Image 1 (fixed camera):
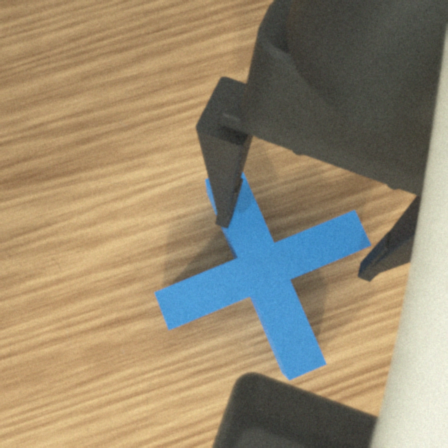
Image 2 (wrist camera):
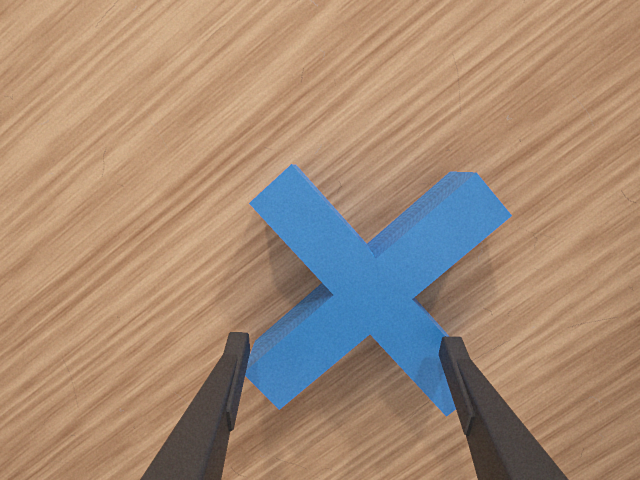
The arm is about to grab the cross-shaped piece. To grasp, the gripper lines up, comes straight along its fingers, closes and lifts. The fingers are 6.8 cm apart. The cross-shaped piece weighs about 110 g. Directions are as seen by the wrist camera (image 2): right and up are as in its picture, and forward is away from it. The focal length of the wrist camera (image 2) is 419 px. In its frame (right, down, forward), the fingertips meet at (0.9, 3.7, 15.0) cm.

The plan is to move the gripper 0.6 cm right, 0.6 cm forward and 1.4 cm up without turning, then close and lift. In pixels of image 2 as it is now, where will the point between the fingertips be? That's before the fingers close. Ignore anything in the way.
(361, 303)

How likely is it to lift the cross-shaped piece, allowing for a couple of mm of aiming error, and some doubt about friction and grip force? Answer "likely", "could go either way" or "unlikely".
could go either way

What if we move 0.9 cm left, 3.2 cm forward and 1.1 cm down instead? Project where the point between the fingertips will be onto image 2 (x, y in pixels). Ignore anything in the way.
(318, 351)
